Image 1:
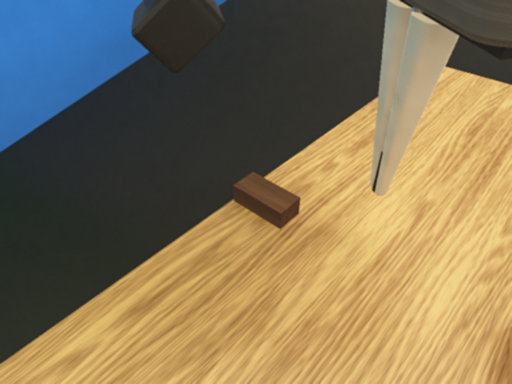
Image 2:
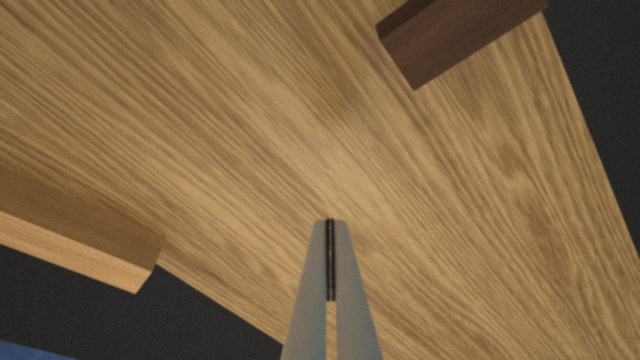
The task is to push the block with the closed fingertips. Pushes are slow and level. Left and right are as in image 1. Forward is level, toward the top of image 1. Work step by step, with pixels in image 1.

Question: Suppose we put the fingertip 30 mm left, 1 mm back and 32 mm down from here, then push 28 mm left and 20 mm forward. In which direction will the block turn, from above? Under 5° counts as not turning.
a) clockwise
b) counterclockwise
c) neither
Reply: Center of mass: (266, 199)
Path: (324, 227) to (281, 207)
The line of the push goes through the center of mass.
That leaves almost no lever to turn it.
Answer: c
